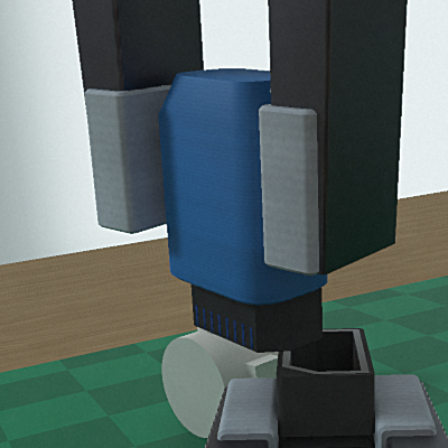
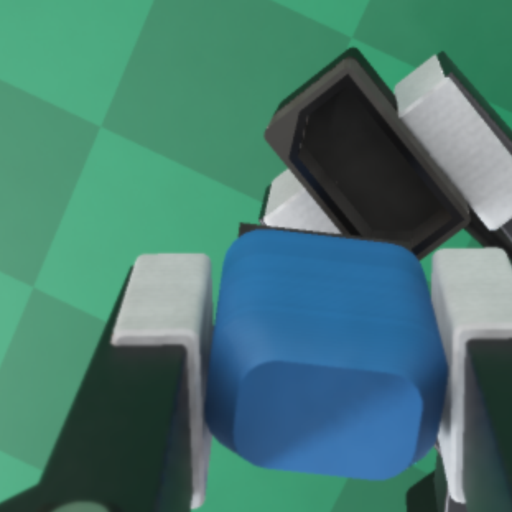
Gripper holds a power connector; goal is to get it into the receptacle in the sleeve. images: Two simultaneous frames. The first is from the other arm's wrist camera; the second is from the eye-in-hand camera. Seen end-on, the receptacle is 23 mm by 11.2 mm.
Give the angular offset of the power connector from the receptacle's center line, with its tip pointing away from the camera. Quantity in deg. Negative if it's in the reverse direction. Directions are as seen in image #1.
7

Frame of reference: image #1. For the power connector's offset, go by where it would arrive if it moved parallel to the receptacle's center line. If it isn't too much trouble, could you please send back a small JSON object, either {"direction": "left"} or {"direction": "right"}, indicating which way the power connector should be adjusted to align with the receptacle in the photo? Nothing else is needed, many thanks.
{"direction": "right"}

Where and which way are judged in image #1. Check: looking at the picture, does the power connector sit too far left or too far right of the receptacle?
Too far left

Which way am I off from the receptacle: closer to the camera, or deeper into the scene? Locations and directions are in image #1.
Closer to the camera.

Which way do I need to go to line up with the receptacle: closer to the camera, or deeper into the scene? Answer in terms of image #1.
Deeper into the scene.

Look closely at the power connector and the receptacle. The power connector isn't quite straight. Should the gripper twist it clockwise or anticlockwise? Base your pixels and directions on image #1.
clockwise

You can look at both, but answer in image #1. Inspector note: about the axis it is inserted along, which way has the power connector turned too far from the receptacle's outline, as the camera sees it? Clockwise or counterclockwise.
counterclockwise
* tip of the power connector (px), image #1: (250, 330)
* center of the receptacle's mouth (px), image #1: (323, 350)
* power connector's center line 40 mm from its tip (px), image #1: (238, 77)
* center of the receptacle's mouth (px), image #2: (367, 177)
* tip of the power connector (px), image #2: (319, 269)
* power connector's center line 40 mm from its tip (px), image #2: (327, 419)
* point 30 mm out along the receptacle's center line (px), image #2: (361, 237)
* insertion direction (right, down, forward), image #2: [0.05, -0.17, 0.98]
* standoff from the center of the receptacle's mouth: 5 mm
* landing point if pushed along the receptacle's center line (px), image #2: (321, 258)
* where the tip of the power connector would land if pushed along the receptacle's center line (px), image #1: (251, 361)

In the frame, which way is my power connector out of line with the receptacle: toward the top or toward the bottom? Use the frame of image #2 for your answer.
bottom

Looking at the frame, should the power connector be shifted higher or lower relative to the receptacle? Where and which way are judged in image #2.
Higher
